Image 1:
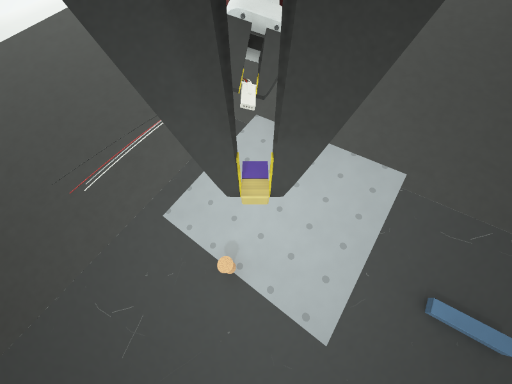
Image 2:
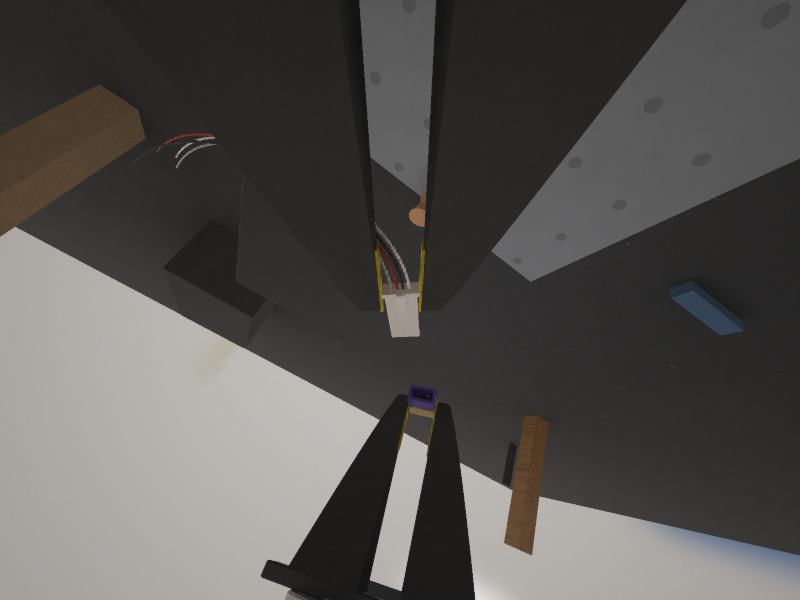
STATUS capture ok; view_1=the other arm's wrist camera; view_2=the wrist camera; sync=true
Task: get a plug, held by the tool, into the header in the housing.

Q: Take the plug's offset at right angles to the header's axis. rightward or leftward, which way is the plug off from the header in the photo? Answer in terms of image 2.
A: leftward
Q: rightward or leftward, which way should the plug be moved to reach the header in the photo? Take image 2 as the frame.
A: rightward
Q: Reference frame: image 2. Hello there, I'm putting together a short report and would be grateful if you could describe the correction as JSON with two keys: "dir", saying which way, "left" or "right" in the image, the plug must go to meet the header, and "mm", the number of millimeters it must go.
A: {"dir": "right", "mm": 4.9}
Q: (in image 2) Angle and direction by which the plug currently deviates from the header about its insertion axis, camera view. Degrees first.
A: 14° counterclockwise
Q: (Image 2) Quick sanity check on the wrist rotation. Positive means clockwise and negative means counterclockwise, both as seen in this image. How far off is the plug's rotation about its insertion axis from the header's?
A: -14°
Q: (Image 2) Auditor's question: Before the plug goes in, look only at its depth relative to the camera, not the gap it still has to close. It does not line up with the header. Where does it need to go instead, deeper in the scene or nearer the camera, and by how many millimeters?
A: Nearer the camera, 3.1 mm
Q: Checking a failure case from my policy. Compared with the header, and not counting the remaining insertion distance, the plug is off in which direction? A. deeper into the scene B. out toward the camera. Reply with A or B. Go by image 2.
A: A
